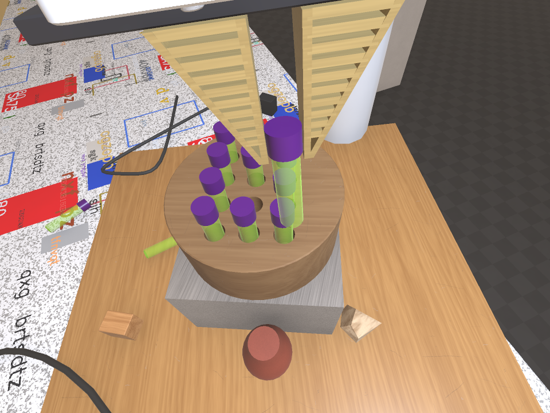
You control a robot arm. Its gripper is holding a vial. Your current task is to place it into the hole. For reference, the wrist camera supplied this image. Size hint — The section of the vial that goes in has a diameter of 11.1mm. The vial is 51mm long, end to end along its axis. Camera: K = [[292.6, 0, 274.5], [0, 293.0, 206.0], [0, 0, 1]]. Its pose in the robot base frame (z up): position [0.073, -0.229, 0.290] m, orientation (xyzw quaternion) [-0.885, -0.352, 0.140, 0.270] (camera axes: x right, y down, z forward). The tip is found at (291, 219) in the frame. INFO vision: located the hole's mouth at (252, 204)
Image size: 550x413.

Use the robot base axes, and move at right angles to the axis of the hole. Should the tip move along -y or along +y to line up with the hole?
+y
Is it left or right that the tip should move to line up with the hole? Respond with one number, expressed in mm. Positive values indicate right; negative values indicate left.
-20.3
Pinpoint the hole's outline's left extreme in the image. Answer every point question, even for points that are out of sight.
(242, 206)
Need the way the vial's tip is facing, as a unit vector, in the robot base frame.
[0.11, -0.05, -0.99]
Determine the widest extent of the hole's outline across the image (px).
20 px
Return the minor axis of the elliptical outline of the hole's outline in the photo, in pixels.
16 px
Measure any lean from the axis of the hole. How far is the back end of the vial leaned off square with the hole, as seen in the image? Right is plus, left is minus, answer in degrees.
-2°
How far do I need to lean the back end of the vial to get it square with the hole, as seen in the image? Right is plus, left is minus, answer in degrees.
2°
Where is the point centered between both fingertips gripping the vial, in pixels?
(285, 153)
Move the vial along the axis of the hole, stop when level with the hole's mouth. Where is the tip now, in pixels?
(292, 254)
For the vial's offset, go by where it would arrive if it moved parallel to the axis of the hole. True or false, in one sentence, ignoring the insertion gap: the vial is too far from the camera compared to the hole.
False, it is not too far from the camera.
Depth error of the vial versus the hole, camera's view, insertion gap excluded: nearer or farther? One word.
nearer
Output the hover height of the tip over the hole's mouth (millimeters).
37.9 mm
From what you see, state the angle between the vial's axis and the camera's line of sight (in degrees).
39°
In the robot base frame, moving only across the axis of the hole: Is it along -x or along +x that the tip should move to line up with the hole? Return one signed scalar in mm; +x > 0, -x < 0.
-43.7
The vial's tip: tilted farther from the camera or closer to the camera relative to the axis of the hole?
Closer
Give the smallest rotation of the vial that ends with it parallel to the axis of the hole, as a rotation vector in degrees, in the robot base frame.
[3, 7, 0]
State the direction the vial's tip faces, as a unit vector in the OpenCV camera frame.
[0.10, 0.66, 0.74]
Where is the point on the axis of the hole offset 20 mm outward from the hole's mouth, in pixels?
(248, 185)
